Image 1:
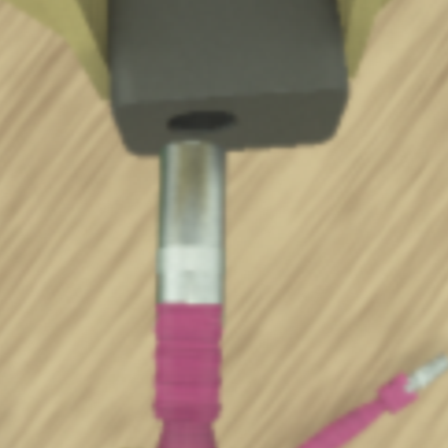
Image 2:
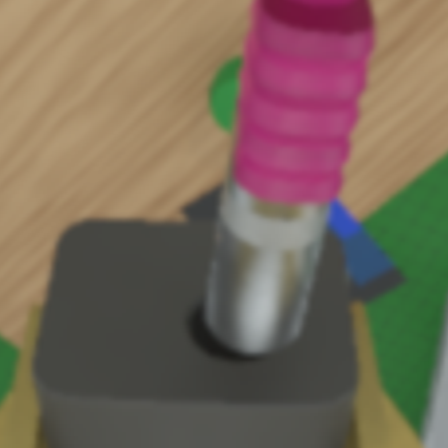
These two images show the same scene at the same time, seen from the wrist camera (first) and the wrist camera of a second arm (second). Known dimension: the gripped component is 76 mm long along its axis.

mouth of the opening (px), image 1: [202, 122]
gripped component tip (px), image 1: [193, 150]
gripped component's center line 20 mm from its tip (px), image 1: [189, 322]
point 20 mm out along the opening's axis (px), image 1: [213, 285]
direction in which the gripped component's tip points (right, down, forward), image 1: [0.02, -0.98, 0.21]
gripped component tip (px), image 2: [252, 318]
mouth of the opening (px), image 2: [236, 322]
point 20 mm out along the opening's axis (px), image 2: [244, 147]
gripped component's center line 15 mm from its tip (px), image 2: [279, 181]
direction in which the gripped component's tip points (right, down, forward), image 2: [-0.10, 0.86, 0.49]
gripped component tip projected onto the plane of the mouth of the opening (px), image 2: [250, 351]
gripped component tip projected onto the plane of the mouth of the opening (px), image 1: [191, 115]
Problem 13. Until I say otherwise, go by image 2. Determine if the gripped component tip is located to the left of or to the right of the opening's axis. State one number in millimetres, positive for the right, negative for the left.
1.4
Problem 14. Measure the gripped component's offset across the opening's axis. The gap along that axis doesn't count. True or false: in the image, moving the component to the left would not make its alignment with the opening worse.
True
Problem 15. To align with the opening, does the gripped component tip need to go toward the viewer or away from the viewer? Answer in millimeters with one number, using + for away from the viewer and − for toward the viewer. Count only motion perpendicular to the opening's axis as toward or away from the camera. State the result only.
3.2
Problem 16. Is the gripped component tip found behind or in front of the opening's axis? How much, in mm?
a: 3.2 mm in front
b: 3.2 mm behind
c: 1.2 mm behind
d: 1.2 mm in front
a
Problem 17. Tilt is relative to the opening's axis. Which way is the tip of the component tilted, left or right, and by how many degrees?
Left, 4.9 degrees
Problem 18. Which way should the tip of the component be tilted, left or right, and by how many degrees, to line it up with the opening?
Right, 4.9 degrees
